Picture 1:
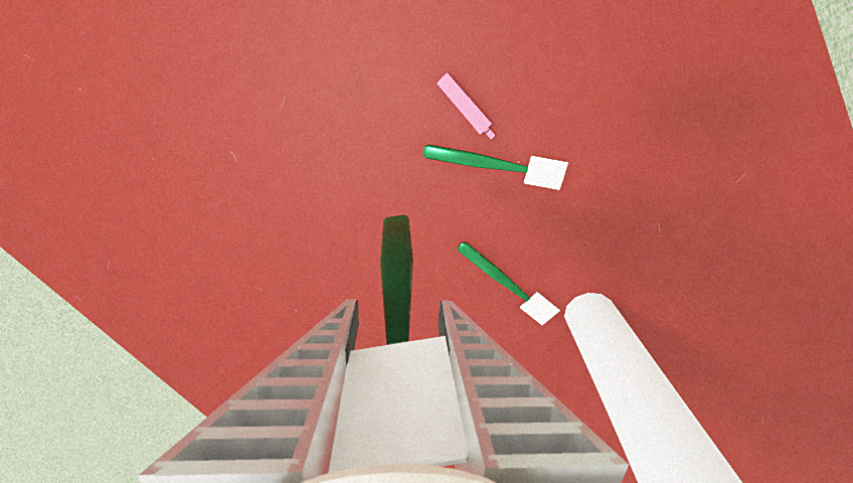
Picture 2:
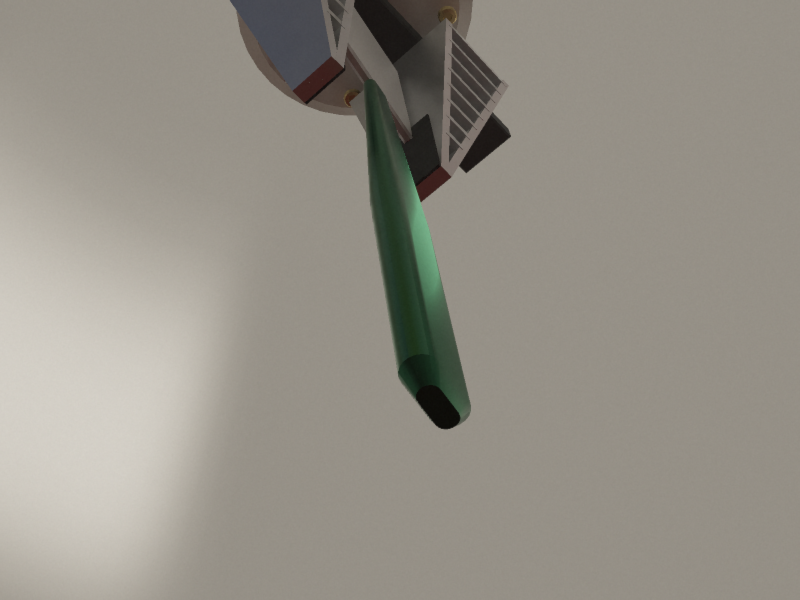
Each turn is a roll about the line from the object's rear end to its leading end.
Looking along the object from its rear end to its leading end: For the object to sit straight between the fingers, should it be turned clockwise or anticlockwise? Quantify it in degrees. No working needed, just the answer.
Clockwise, 10°
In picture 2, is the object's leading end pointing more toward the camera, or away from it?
Toward
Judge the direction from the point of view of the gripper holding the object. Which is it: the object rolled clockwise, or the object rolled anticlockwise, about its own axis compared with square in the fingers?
Anticlockwise
